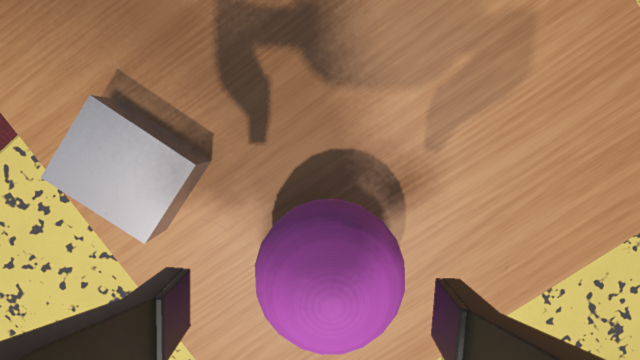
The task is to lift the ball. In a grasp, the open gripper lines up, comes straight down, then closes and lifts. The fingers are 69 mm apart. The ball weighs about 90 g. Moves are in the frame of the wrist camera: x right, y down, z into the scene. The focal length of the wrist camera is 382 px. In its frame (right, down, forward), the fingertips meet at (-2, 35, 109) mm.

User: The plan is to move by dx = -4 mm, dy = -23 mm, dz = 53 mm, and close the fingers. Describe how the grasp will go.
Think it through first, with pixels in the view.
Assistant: Open fingertips: (224, 204) and (386, 211)
Their height above the table: 37 mm
Way in: a finger hits the ball at (387, 233).
Answer: A finger hits the ball on the way in.
